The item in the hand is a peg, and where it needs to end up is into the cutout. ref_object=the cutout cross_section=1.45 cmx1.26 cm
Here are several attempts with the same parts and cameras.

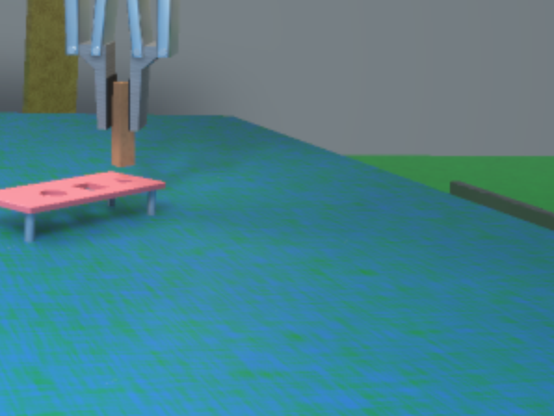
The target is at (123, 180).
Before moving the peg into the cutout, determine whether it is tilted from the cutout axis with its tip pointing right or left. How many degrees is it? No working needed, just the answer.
Right, 2°
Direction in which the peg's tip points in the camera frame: [-0.01, 1.00, 0.04]

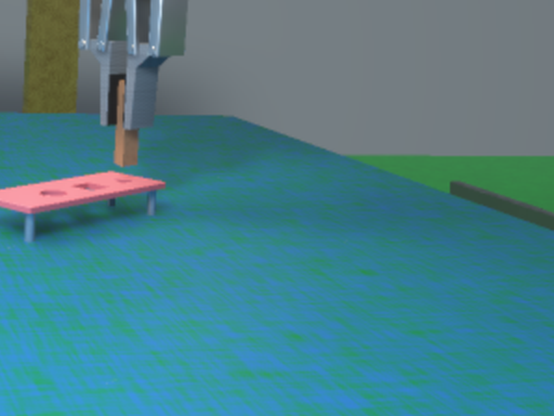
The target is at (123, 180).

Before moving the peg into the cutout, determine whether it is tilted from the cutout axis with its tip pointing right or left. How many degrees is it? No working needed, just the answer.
0°
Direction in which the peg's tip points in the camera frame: [-0.04, 1.00, 0.08]

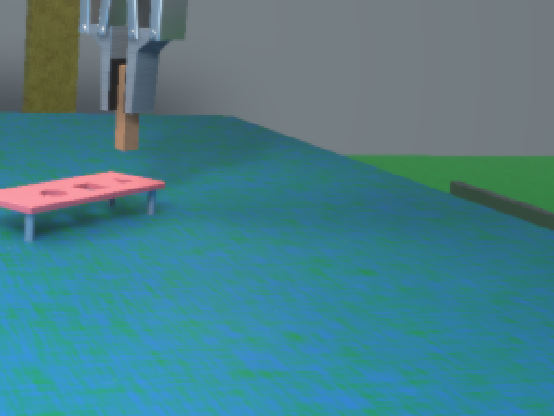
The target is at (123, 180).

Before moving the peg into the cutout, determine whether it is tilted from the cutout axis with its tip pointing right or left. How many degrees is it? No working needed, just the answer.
0°
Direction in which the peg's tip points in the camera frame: [-0.04, 1.00, 0.08]

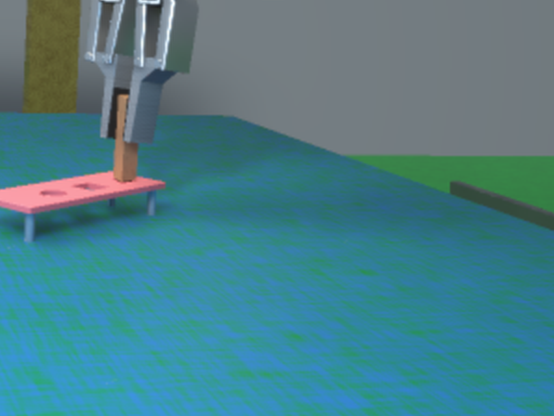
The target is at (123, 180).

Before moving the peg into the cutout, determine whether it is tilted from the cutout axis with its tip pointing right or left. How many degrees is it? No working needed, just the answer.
0°
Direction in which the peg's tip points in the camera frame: [-0.05, 1.00, 0.08]

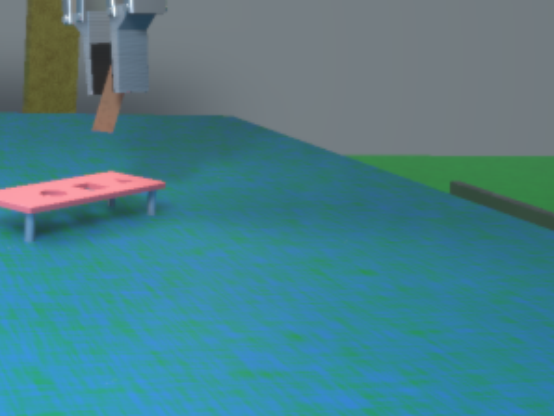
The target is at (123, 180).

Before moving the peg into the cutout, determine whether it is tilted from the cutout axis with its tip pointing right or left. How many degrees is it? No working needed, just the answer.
Left, 13°
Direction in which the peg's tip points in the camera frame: [-0.26, 0.93, 0.28]

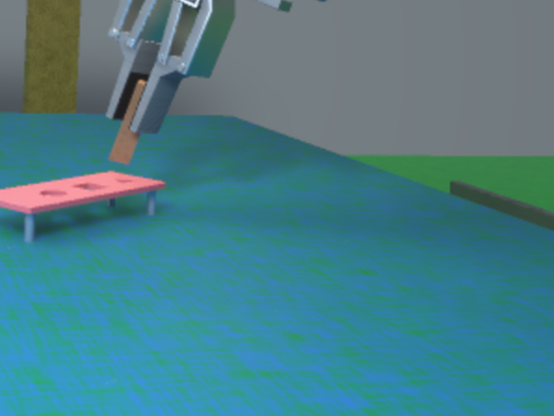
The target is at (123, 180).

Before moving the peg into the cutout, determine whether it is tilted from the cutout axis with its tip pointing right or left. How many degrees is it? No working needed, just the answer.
Left, 18°
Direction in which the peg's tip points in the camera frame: [-0.34, 0.92, 0.19]

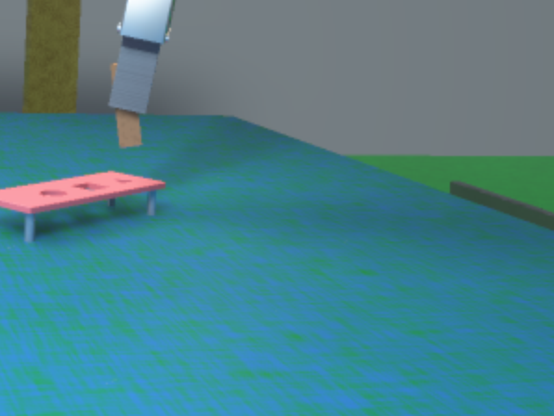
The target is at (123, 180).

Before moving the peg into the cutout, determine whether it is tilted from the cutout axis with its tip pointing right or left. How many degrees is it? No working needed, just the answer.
Right, 9°
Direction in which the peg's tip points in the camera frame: [0.11, 0.99, 0.03]

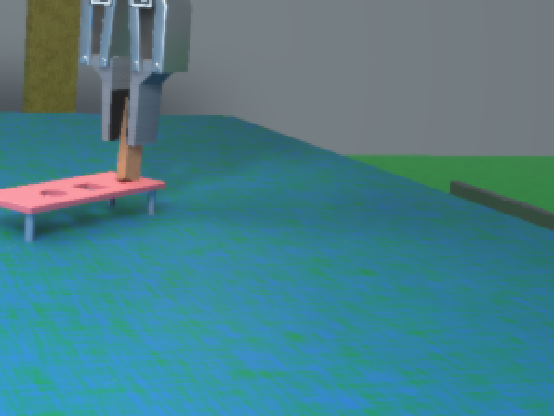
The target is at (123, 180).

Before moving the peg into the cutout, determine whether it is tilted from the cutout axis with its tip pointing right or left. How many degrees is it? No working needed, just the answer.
Left, 3°
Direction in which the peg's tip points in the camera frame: [-0.11, 0.98, -0.19]
